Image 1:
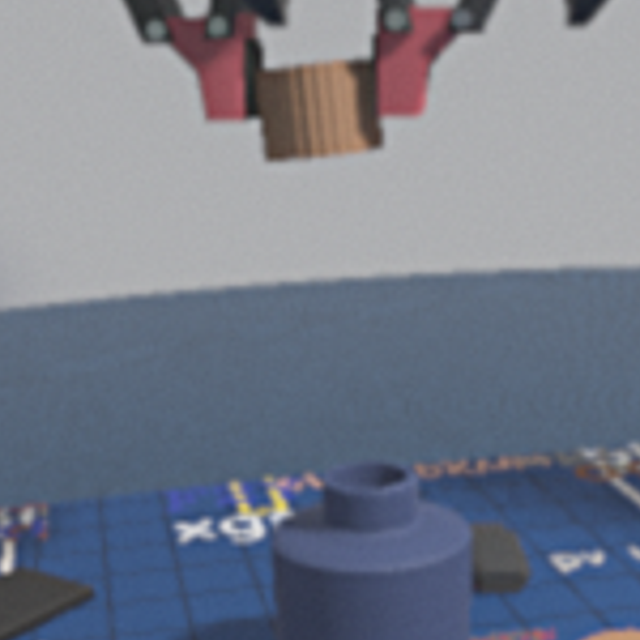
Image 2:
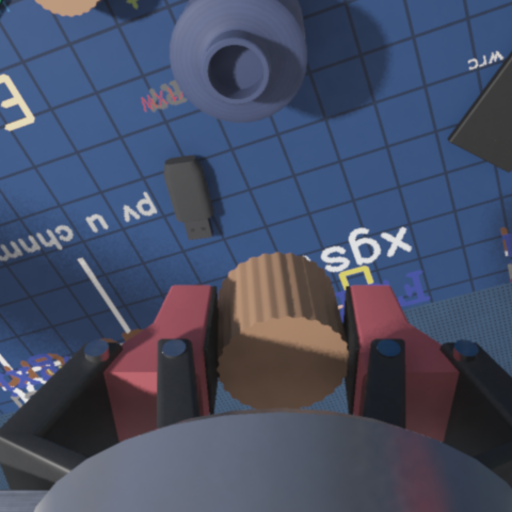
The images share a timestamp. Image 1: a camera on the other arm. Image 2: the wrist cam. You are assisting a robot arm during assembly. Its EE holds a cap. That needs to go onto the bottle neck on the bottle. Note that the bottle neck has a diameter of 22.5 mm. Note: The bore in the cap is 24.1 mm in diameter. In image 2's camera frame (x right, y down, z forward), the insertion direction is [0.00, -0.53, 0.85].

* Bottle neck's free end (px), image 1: [368, 475]
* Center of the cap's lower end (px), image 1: [324, 154]
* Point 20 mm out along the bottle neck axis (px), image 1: [366, 393]
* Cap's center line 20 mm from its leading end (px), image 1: [315, 74]
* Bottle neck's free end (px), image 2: [235, 72]
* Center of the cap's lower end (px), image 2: [276, 299]
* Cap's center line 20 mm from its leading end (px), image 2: [283, 357]
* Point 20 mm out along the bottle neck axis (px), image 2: [231, 94]
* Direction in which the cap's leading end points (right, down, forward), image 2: [-0.09, -0.53, 0.84]
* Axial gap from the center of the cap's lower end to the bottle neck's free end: 0.0724 m
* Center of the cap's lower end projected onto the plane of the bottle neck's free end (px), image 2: [277, 166]
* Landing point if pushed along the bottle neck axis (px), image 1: [332, 432]

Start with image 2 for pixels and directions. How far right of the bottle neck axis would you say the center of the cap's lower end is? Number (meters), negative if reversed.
0.0169

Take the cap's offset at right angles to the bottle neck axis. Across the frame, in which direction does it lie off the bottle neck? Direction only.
right

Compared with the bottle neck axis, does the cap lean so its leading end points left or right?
Left

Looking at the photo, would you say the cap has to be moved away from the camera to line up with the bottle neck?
No

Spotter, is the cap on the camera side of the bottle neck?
No

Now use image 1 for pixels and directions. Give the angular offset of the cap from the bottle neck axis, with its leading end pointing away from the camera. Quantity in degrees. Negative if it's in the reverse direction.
-1
